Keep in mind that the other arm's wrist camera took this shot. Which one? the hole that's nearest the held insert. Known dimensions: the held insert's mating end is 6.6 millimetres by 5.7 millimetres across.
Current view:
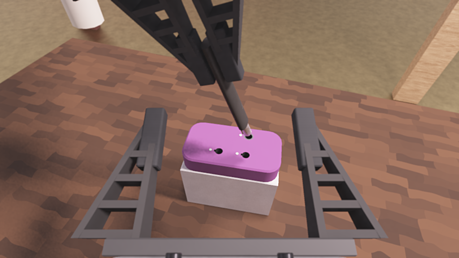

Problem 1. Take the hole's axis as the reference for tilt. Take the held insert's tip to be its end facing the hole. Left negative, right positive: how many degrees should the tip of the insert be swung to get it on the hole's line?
-20°
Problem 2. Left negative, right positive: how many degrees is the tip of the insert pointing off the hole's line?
20°
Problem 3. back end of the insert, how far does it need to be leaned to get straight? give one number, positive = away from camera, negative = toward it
+4°
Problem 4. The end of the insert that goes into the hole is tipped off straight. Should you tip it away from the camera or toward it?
toward
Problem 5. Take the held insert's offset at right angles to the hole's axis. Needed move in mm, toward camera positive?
-2.6 mm
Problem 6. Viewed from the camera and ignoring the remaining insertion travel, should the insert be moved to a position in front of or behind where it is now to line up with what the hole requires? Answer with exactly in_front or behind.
behind
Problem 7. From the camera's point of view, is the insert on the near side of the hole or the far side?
The near side.
